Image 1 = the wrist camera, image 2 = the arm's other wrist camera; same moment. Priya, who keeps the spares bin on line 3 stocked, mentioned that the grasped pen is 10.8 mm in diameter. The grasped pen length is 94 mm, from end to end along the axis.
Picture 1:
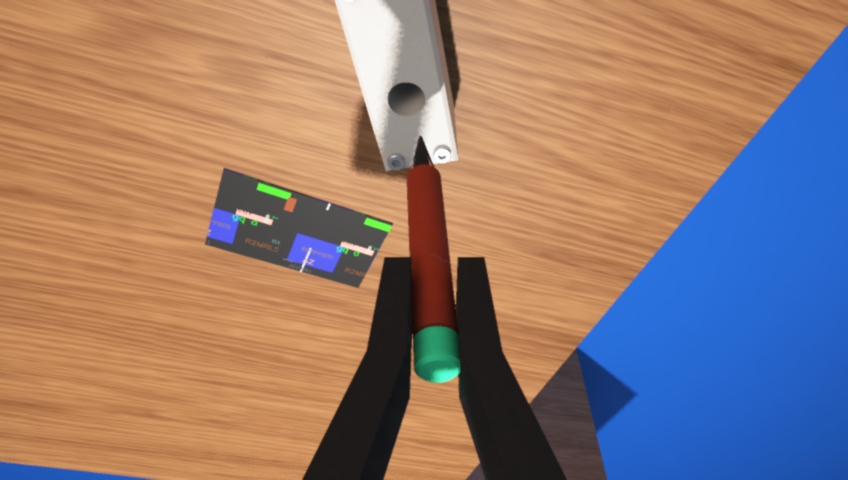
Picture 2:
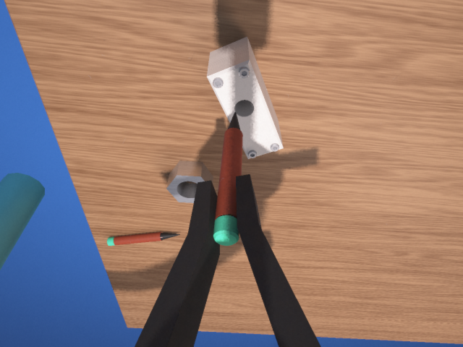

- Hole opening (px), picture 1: (406, 99)
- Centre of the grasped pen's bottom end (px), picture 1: (420, 136)
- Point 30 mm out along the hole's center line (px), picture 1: (404, 148)
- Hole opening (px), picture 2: (244, 108)
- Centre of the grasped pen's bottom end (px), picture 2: (235, 112)
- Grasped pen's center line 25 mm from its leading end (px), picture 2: (233, 136)
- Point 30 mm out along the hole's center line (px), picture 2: (245, 135)
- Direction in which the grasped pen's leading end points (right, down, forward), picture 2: [0.06, -0.70, 0.72]
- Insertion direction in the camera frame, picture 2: [0.01, -0.69, 0.72]
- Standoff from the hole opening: 13.5 mm
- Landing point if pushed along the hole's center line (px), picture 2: (235, 101)
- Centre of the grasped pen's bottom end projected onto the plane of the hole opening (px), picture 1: (420, 116)
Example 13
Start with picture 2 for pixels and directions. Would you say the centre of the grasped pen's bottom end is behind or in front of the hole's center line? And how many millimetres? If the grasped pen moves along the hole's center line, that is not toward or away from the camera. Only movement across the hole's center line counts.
5.7 mm in front
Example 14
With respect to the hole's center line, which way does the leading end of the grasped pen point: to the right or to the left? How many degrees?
3° right
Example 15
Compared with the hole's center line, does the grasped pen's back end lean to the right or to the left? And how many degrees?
3° left
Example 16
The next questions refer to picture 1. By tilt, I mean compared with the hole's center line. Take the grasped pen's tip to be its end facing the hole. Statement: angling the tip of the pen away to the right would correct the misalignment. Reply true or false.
true
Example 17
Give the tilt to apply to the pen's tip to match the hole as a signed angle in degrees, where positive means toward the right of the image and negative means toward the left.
+3°
